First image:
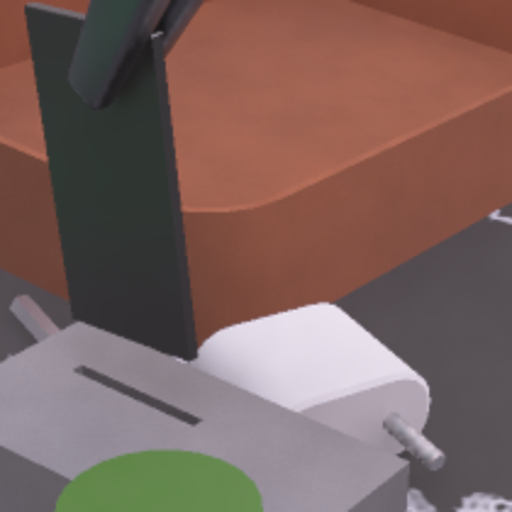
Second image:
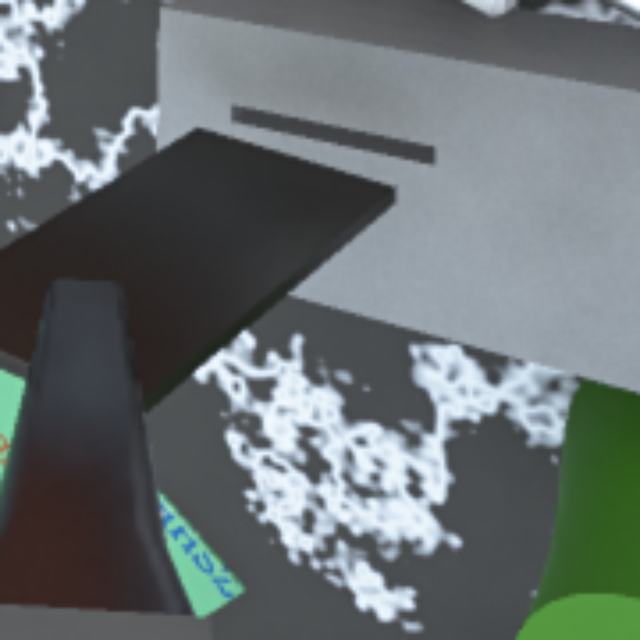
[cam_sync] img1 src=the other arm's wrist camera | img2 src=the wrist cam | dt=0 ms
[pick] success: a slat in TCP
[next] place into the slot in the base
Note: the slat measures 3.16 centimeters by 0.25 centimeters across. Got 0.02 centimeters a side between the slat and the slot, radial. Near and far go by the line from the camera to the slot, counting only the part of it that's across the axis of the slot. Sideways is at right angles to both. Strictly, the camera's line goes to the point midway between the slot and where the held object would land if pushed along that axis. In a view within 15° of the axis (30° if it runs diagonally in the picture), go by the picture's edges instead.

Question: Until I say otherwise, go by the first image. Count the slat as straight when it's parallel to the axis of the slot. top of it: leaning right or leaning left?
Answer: left
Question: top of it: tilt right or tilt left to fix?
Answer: right
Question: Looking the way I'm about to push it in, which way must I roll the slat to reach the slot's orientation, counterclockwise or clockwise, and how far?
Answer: Counterclockwise, 2.0°.
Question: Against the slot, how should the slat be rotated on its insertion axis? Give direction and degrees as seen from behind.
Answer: Anticlockwise 2.0°
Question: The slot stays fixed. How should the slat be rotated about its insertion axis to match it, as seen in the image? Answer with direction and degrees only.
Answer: counterclockwise 2.0 degrees
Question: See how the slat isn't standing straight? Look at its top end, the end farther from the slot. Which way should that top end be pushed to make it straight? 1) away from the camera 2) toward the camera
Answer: 2
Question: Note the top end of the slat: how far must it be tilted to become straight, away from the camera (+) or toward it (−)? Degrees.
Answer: -2.3°
